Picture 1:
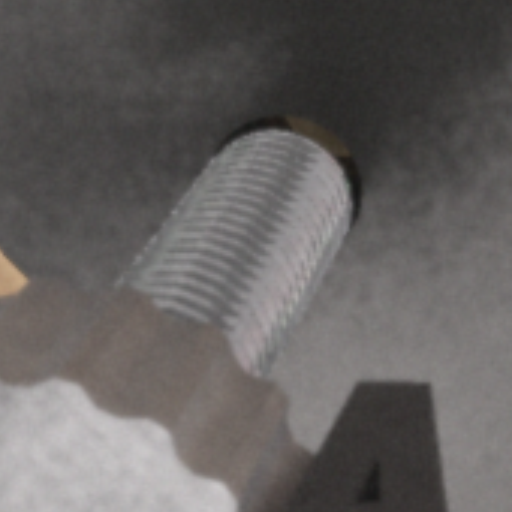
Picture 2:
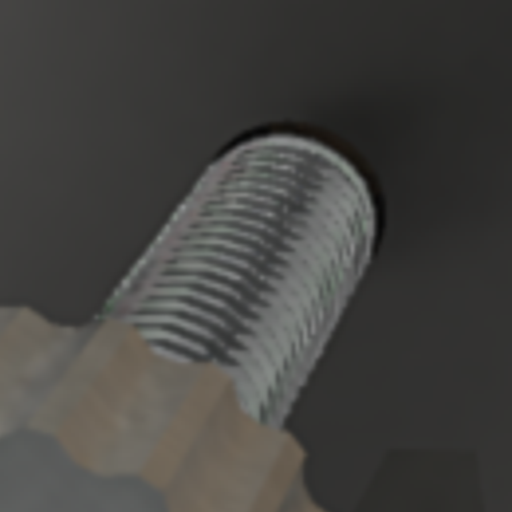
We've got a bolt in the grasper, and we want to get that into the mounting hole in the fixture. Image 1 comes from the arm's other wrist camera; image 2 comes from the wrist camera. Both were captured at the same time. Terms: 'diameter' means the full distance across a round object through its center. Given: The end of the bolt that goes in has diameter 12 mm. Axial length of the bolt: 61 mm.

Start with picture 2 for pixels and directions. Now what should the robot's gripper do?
It's lined up and straight, so slide it straight in.
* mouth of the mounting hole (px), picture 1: (284, 189)
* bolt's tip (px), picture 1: (279, 198)
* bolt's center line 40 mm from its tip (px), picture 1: (126, 433)
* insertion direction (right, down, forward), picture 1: [0.01, -0.27, 0.96]
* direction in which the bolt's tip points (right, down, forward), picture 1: [0.01, -0.27, 0.96]
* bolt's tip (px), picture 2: (287, 218)
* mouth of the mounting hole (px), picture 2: (293, 209)
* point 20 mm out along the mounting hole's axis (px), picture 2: (215, 328)
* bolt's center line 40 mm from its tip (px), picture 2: (108, 496)
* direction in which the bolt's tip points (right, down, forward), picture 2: [0.00, -0.27, 0.96]
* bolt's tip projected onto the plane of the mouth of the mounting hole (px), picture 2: (294, 208)
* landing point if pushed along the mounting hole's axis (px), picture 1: (284, 189)
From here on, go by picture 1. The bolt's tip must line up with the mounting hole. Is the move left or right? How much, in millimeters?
0.0 mm
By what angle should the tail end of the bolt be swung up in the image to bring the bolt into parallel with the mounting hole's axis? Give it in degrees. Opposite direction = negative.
0
